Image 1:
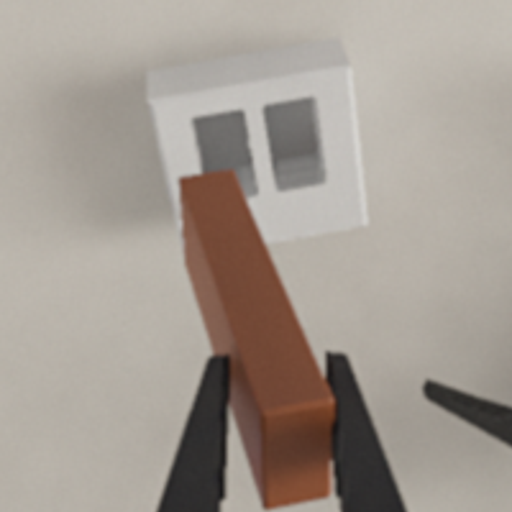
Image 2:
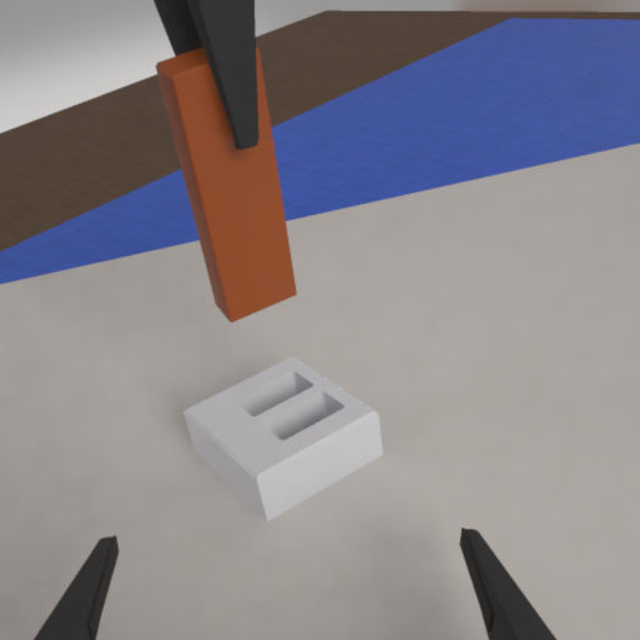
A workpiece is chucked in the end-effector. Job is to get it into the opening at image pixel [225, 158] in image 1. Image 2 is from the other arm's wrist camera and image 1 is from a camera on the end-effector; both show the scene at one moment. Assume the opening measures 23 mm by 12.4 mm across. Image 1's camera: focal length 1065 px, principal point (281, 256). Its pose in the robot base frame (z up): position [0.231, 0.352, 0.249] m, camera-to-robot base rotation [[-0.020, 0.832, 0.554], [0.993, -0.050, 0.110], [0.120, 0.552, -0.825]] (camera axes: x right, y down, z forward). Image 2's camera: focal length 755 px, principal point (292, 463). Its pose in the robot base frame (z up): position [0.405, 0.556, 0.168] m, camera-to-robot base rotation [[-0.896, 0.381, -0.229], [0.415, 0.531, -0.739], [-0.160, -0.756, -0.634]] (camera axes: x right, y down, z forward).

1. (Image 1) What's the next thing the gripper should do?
Swing the workpiece's tail end 7.7° left and 2.9° closer to the camera, pivoting on its tip. Roll it 7.0° counterclockwise, as seen from its tail end. Move the workpiece 5 mm right and 3 mm farther from the camera. Then slide it straight in.
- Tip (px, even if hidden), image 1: (208, 217)
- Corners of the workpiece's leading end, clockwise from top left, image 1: (181, 177), (230, 170), (233, 254), (187, 261)
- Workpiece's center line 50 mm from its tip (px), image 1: (268, 379)
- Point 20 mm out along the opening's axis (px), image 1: (232, 203)
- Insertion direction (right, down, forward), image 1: [-0.12, -0.55, 0.82]
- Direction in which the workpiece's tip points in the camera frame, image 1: [-0.26, -0.57, 0.78]
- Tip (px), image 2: (256, 300)
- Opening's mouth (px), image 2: (274, 393)
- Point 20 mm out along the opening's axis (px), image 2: (262, 338)
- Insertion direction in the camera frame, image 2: [0.16, 0.76, 0.63]
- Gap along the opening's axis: 29 mm
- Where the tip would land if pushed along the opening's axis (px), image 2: (273, 382)
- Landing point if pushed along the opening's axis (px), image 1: (200, 149)
